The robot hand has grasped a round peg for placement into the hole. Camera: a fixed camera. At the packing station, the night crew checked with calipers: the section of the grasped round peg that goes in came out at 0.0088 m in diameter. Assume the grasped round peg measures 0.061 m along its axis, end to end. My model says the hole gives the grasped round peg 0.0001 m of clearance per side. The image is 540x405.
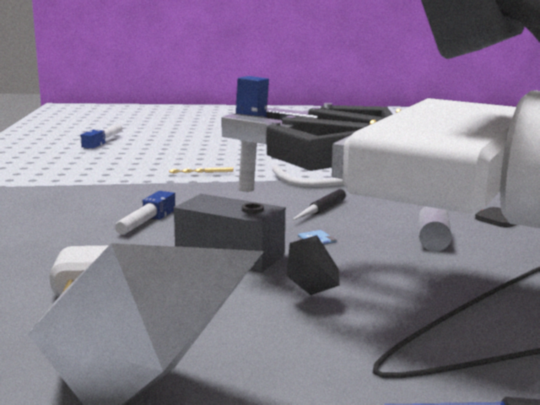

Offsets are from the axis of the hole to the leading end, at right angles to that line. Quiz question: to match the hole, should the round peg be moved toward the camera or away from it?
Away from it
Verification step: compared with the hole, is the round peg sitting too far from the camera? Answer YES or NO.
NO
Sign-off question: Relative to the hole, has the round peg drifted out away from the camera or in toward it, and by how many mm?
In toward the camera, 5.8 mm
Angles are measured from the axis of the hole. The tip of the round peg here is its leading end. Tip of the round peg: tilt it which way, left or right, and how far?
4° to the right
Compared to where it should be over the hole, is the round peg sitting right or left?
left
